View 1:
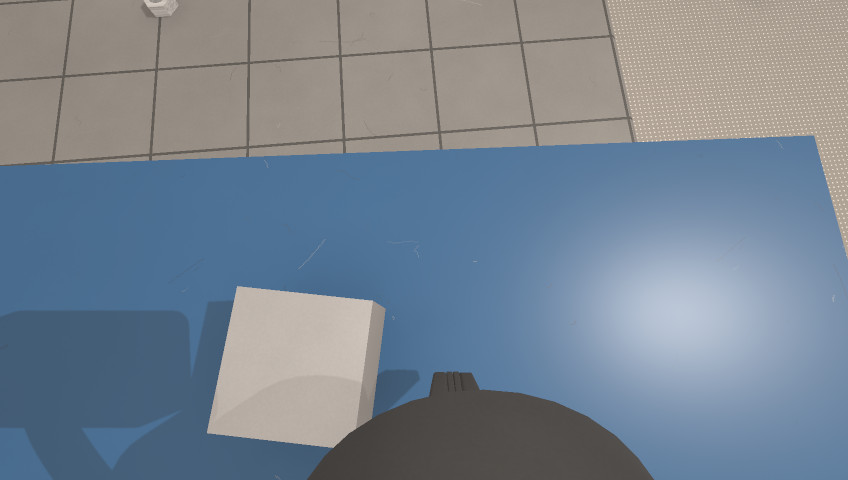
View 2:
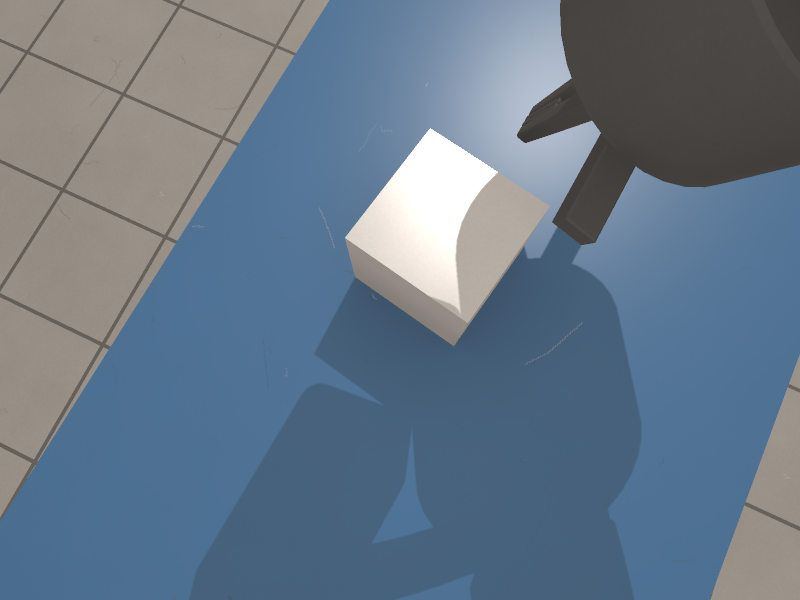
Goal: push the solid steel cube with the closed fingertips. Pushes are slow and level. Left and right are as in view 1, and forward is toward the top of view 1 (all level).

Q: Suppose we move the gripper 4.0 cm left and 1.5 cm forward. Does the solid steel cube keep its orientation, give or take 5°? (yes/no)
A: no

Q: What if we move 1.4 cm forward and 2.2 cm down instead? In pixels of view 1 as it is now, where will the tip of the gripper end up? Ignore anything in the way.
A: (448, 335)

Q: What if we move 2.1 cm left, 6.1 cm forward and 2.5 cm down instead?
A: (398, 226)
